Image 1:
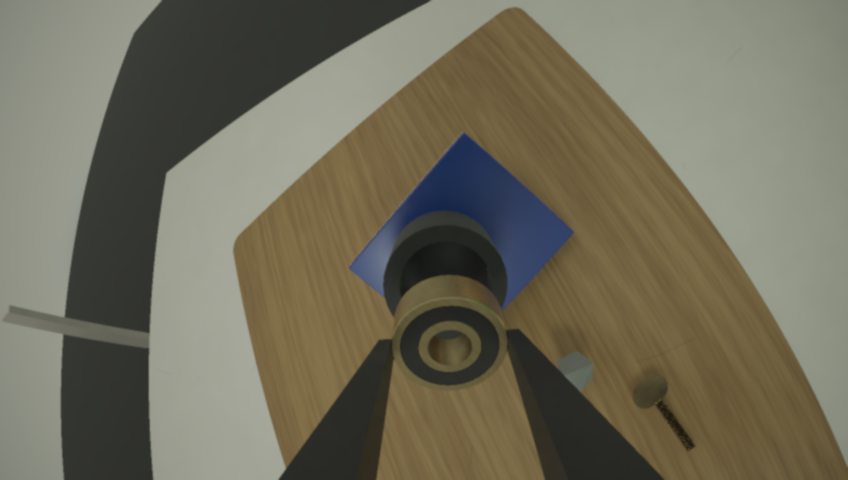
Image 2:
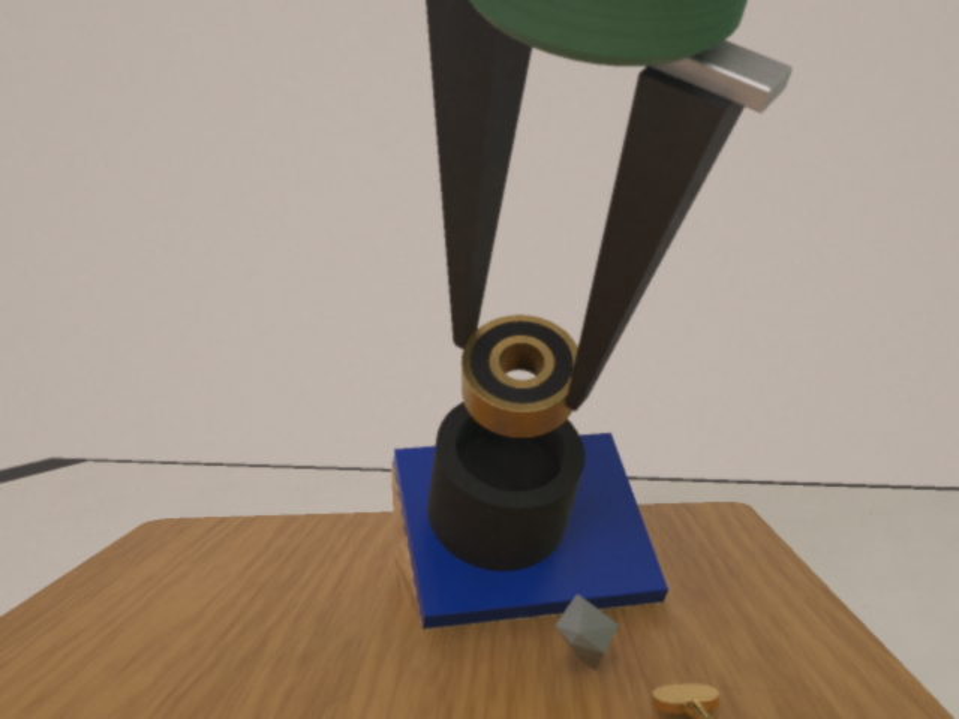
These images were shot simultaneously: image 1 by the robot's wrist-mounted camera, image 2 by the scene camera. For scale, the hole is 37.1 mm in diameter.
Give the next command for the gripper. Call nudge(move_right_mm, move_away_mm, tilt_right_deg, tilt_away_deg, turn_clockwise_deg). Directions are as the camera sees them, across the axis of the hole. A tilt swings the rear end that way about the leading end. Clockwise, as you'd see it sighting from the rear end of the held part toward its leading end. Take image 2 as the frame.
nudge(1.1, 2.3, 4, 9, 0)

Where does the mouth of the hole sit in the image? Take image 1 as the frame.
(445,286)

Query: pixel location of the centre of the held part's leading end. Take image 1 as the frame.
(448,323)

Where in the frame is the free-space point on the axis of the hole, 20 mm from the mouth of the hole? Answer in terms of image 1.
(447,304)

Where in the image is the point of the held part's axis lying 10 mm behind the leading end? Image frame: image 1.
(449,340)

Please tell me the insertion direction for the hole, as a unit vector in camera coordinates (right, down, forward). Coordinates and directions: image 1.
[0.02, -0.22, 0.98]

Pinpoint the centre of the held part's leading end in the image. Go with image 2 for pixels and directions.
(519,388)

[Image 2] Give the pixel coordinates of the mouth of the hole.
(510,447)

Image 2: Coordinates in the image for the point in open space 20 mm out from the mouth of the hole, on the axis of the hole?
(519,407)

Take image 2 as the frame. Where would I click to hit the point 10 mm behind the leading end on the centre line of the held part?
(521,369)

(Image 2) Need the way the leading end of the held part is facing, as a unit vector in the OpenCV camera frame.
[-0.01, 0.60, 0.80]

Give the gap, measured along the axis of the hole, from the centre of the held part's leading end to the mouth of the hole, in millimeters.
31.1 mm

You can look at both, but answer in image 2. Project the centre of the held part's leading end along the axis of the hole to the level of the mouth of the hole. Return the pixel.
(506,452)

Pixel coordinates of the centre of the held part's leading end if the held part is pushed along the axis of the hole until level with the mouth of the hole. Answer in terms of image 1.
(445,292)

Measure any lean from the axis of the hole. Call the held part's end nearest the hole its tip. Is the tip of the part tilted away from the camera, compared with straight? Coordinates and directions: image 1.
No

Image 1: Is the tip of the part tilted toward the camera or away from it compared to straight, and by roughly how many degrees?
Toward the camera, 10°
